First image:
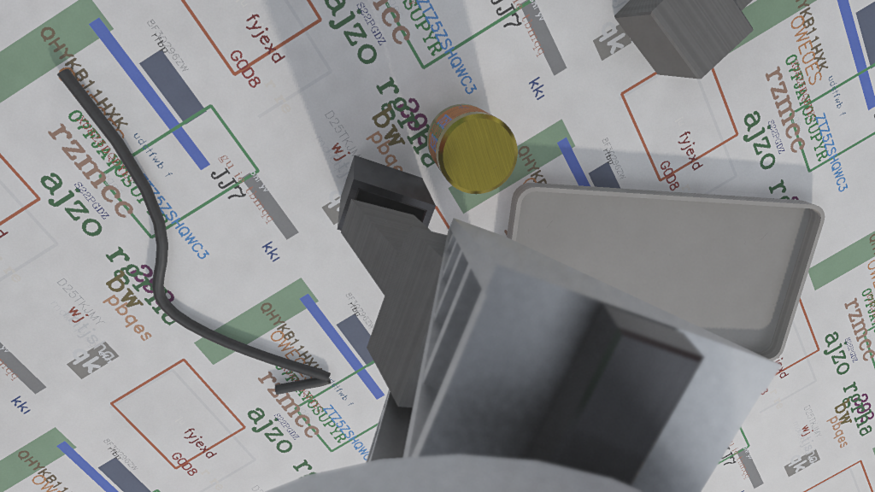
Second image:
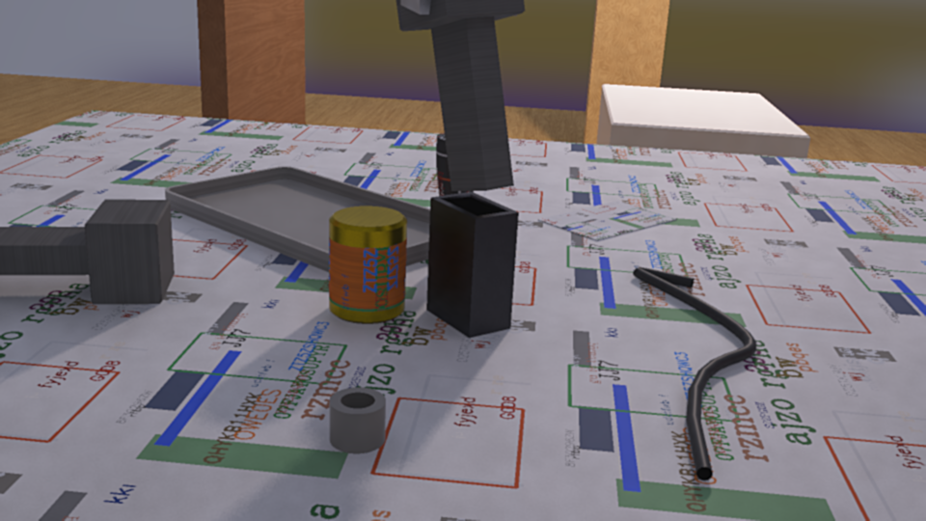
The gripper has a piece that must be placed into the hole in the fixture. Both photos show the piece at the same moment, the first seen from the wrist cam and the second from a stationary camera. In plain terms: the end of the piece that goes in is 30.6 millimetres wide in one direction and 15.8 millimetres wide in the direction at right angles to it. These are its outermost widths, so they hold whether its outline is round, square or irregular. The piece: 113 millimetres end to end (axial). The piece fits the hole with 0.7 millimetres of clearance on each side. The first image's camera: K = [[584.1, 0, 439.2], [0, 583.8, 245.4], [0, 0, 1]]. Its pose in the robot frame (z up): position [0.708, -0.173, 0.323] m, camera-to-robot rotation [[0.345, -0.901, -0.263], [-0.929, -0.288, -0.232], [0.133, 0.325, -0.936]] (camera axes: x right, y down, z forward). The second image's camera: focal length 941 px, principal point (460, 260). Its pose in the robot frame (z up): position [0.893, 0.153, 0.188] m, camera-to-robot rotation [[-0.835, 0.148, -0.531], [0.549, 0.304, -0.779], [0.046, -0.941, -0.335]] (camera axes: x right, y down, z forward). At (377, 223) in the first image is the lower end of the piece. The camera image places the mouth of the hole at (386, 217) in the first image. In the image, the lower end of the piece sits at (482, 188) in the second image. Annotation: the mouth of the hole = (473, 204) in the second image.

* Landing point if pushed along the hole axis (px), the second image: (481, 206)
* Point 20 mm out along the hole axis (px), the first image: (388, 230)
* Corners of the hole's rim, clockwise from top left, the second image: (441, 198), (470, 194), (507, 211), (477, 215)
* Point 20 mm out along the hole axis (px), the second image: (476, 164)
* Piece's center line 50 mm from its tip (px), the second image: (469, 83)
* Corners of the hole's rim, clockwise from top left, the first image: (359, 189), (425, 211), (412, 244), (348, 224)
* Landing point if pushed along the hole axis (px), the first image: (377, 217)
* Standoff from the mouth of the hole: 9.0 mm

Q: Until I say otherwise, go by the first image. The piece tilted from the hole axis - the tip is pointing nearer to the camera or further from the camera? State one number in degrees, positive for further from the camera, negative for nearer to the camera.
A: -4

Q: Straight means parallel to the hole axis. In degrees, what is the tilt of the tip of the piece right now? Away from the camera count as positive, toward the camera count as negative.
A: -4°
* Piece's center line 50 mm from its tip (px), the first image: (415, 265)
